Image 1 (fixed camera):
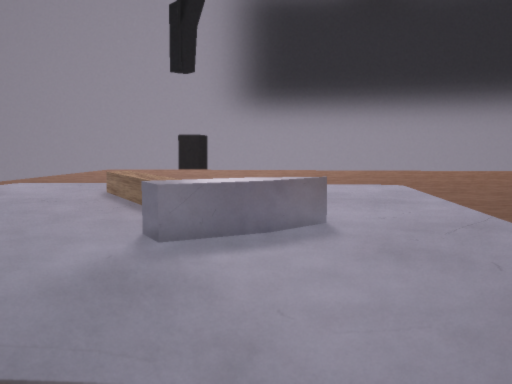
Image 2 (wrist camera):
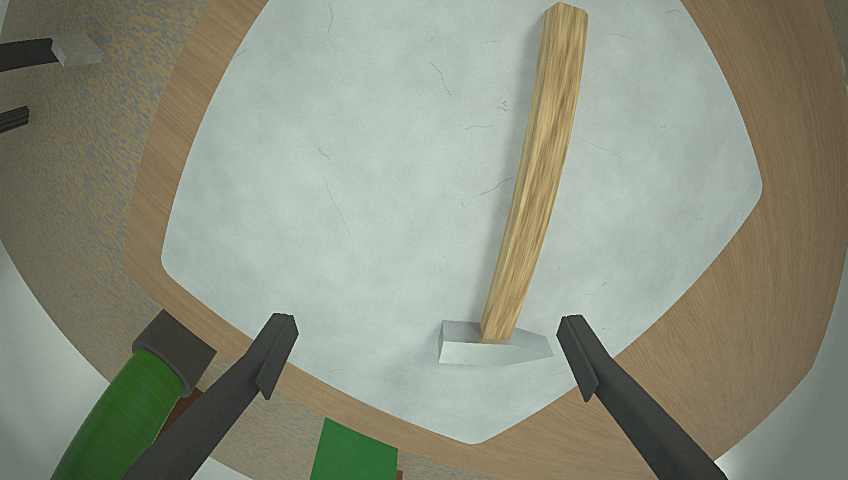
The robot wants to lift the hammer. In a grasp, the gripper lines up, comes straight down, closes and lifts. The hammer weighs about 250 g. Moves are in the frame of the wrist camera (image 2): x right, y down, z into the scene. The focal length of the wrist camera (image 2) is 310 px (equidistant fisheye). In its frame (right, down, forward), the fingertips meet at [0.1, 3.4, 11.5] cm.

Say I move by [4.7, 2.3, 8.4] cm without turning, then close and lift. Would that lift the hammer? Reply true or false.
true
